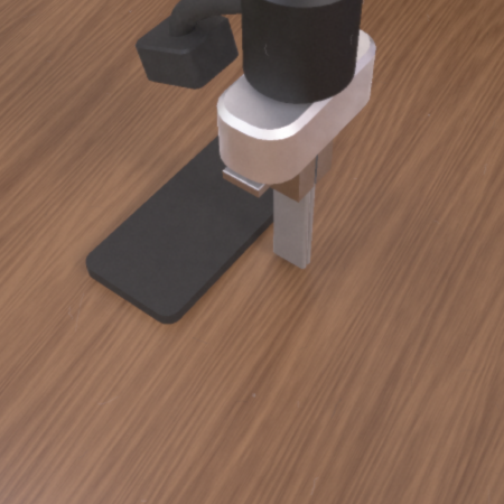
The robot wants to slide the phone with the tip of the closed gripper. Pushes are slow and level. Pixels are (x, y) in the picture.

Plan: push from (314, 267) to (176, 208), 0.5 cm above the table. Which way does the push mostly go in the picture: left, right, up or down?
left

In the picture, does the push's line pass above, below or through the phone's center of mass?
Through it

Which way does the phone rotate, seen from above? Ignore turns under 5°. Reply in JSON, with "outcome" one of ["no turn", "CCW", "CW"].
{"outcome": "no turn"}
